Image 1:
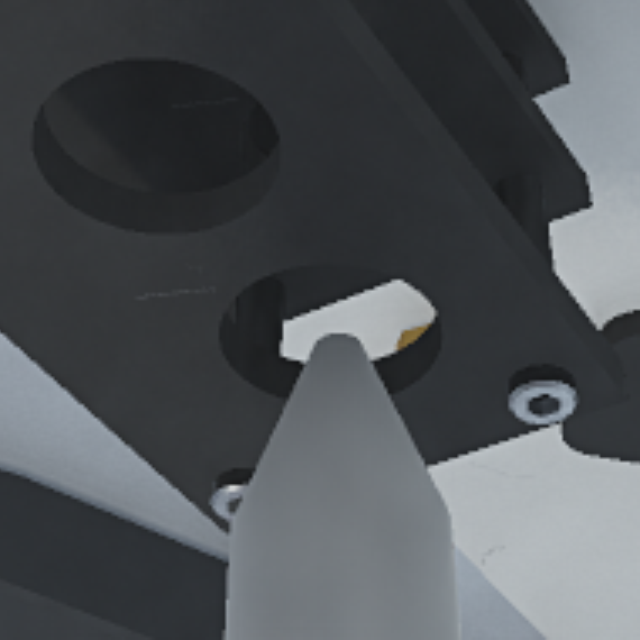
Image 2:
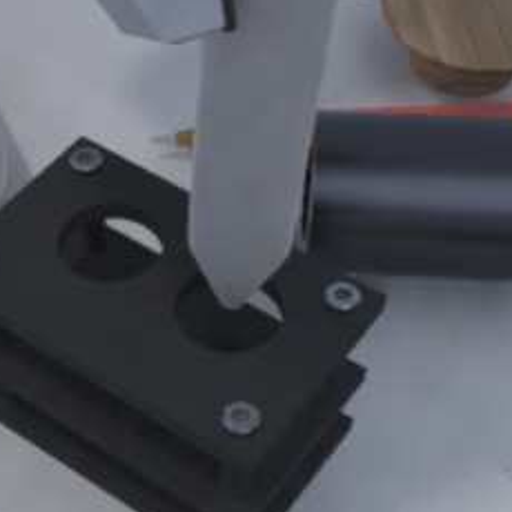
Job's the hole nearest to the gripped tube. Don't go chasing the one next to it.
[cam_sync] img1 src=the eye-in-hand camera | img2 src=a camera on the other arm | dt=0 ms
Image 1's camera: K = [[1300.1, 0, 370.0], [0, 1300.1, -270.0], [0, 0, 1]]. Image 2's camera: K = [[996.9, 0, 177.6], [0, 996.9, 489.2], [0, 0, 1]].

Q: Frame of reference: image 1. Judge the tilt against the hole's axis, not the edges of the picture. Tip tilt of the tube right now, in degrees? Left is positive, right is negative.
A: +2°
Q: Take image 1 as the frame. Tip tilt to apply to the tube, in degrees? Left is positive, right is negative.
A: -2°
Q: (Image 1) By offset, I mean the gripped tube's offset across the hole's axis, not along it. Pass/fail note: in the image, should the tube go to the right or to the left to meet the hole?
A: To the left
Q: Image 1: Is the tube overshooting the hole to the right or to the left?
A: right
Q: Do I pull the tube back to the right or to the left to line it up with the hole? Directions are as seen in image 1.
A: left
